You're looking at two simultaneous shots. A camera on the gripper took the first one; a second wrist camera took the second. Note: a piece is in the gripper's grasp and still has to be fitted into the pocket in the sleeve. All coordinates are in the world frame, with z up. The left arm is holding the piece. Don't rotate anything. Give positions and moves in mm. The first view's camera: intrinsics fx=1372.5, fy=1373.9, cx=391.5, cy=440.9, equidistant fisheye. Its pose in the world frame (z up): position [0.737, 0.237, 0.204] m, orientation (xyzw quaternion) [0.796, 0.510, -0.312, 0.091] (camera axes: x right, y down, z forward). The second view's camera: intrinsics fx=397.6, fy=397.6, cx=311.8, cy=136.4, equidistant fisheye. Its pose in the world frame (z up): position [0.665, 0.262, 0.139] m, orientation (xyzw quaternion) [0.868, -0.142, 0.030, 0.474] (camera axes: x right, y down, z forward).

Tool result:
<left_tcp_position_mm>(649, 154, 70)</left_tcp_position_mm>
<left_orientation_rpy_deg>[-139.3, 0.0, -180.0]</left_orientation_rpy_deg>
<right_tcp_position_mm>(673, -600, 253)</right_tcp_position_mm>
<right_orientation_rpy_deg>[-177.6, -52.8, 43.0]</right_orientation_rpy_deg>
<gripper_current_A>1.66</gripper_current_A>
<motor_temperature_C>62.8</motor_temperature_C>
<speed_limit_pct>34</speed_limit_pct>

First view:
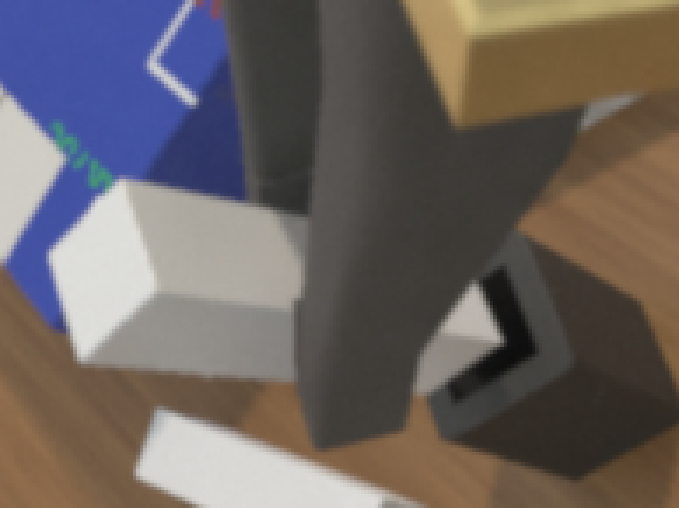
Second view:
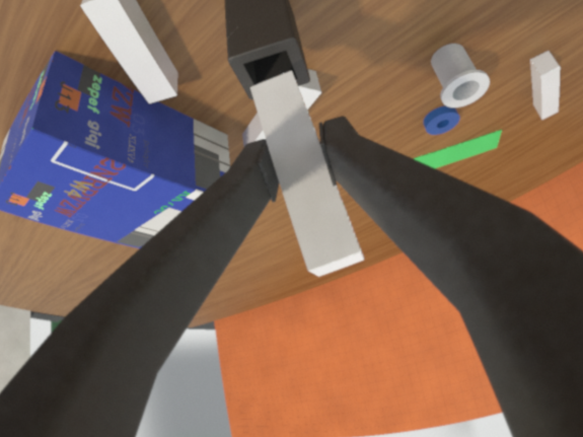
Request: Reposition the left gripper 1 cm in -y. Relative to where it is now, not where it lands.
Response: (0, -10, 0)
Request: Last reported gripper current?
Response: 1.66 A
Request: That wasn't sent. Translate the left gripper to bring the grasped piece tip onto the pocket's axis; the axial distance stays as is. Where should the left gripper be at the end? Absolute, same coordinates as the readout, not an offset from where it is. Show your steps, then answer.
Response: Now at (649, 154, 70)
Move by (-1, 0, 0)
x: 649 - 1 = 648
y: 154 + 0 = 154
z: 70 + 0 = 70
Final answer: (648, 154, 70)
